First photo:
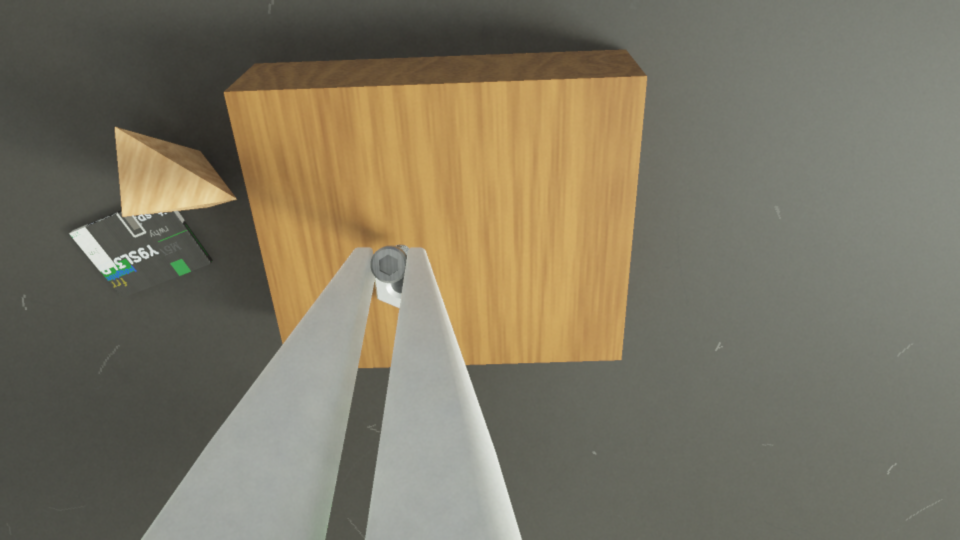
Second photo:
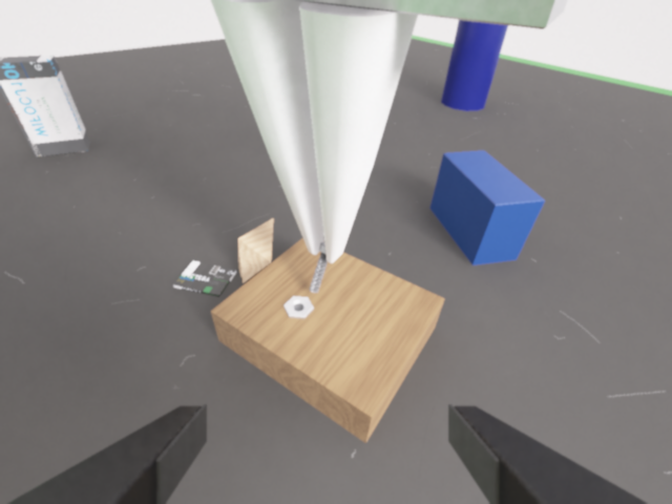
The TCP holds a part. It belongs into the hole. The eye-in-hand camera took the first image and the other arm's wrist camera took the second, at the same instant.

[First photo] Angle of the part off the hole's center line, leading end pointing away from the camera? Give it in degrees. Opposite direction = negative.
24
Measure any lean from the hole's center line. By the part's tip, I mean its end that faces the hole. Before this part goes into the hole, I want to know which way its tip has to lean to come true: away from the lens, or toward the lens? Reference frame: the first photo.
Toward the lens
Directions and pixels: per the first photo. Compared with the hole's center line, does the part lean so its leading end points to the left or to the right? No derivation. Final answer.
right
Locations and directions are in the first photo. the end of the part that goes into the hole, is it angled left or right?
right
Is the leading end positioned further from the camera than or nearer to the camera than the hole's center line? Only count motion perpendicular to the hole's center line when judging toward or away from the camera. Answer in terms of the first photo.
nearer
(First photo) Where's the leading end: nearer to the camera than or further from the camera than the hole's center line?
nearer
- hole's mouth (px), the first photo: [401, 286]
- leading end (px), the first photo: [401, 254]
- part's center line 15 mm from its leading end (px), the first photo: [394, 259]
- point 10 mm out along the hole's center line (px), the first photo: [397, 308]
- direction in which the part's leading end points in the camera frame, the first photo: [-0.02, -0.11, 0.99]
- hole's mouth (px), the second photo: [298, 305]
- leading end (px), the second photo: [313, 290]
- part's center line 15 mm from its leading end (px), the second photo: [321, 265]
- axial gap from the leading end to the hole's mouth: 2.7 mm
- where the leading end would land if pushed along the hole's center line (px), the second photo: [313, 294]
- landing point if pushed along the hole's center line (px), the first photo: [402, 248]
